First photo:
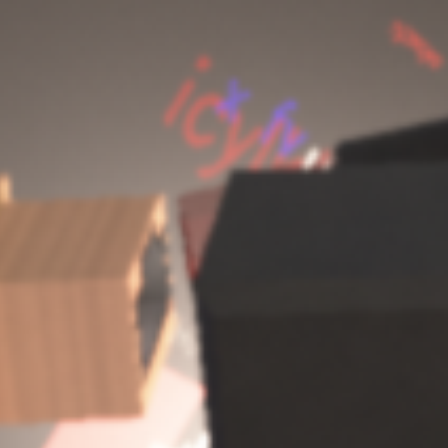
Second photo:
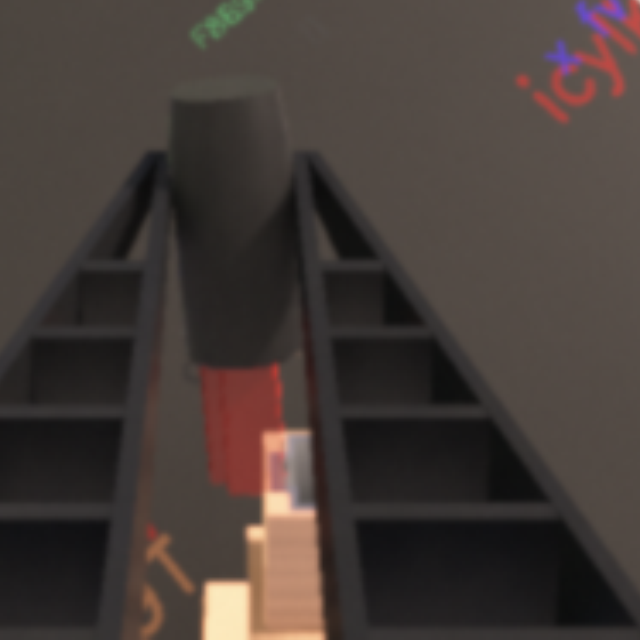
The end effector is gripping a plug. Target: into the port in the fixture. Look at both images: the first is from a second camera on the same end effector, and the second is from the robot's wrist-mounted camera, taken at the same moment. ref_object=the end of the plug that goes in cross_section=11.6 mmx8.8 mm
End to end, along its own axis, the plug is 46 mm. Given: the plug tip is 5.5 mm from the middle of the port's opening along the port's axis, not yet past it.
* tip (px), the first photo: (189, 261)
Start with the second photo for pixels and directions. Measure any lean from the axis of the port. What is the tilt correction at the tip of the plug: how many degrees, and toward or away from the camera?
12.2° away from the camera
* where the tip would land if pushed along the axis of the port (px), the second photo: (257, 511)
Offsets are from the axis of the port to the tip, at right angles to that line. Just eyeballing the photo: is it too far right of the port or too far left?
It's too far left.
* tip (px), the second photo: (257, 471)
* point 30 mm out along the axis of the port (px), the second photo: (328, 253)
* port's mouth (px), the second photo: (324, 471)
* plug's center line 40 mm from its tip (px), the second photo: (227, 136)
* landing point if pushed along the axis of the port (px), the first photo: (129, 263)
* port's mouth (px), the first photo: (153, 303)
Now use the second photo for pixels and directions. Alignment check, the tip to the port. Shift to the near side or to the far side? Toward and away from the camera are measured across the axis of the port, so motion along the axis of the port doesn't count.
far side
